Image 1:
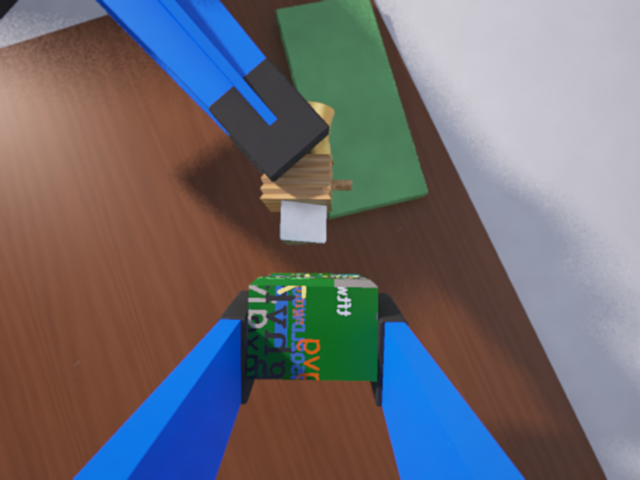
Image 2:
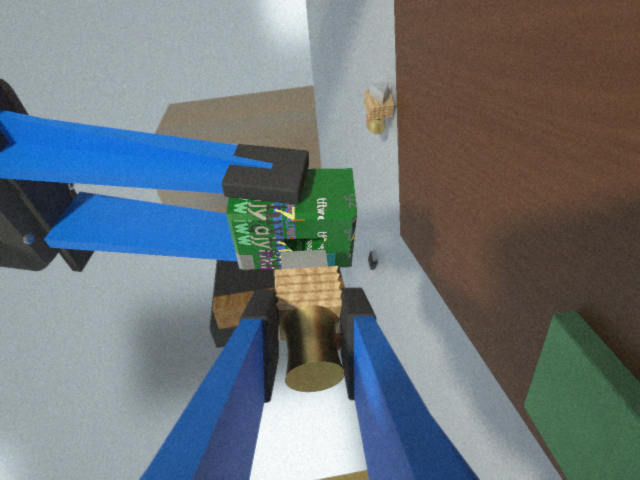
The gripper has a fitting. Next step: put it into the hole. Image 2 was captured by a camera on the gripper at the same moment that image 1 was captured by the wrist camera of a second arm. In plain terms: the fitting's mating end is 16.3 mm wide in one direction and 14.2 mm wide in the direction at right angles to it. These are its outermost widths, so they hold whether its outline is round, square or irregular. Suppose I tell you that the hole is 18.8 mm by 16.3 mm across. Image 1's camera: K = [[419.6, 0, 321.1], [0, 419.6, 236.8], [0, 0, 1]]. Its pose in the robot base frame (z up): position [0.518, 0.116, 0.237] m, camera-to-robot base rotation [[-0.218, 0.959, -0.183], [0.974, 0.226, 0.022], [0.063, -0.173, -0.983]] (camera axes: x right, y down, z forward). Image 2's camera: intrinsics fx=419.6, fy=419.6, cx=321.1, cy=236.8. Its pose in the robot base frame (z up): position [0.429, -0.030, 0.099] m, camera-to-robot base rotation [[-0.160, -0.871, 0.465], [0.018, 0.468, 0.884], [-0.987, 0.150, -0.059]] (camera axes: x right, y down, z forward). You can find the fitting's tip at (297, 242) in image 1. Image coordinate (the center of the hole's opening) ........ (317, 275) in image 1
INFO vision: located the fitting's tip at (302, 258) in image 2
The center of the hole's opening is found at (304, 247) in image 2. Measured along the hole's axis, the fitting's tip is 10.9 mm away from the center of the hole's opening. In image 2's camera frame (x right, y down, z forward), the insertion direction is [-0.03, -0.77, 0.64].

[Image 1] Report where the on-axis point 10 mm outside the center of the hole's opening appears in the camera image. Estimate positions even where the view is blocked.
(318, 245)

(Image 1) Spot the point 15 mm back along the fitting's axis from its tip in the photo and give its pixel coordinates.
(298, 198)

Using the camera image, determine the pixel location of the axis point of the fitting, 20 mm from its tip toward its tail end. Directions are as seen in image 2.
(307, 304)

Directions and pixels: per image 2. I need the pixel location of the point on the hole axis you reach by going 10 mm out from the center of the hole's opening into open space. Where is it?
(304, 267)

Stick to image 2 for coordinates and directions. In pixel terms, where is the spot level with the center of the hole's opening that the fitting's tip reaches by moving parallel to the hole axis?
(302, 235)

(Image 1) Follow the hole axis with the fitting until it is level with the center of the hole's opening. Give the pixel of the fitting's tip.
(297, 275)

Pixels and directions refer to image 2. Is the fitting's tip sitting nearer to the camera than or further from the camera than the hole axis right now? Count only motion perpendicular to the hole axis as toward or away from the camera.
nearer

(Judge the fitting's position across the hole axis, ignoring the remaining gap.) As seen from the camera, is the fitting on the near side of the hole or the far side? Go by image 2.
near

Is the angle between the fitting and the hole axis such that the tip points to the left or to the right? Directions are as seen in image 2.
left

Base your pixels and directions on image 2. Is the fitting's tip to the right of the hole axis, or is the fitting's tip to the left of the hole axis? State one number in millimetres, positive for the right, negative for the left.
-0.5

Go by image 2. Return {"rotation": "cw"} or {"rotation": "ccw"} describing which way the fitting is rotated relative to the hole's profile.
{"rotation": "cw"}

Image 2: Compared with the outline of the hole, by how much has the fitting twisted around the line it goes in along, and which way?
Clockwise, 2.7°.

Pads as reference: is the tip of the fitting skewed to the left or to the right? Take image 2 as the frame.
left
